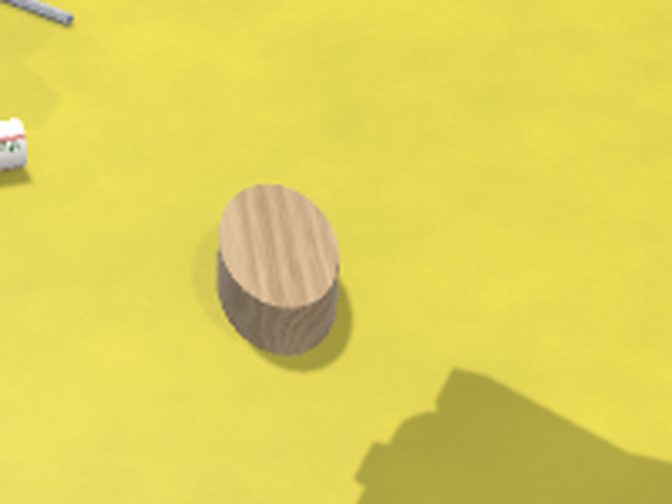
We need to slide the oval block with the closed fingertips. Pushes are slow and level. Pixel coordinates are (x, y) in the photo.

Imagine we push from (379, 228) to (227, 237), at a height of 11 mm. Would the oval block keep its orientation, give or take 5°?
No

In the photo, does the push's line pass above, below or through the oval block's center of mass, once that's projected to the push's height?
Above it

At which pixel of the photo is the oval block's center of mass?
(277, 267)

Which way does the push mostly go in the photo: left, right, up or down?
left
